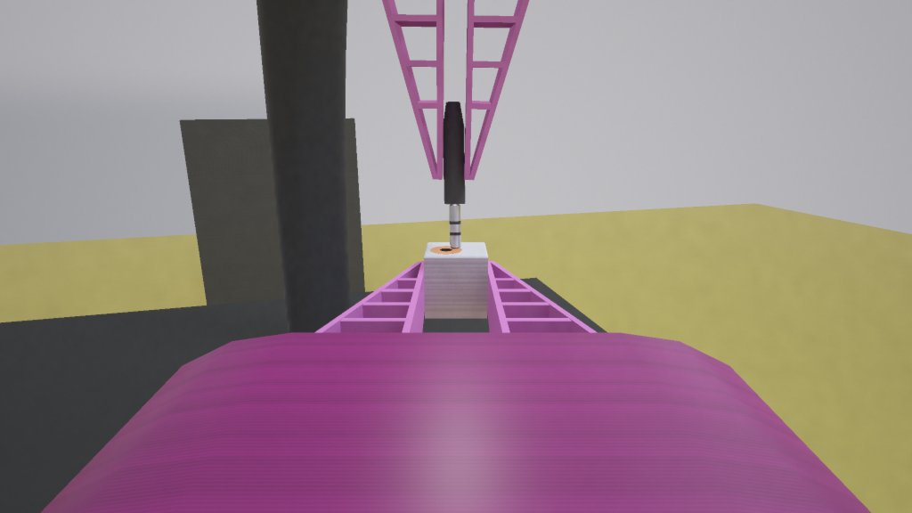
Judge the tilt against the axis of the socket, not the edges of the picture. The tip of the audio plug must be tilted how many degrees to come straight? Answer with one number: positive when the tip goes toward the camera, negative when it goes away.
-6°

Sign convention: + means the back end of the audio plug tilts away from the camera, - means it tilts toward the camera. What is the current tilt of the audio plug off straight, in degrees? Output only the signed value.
+6

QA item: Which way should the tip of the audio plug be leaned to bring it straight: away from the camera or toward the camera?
The tip should be leaned 6° away from the camera.

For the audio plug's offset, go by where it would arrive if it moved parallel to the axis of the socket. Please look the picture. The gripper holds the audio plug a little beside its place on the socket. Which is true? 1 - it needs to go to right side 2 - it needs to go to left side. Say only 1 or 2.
2
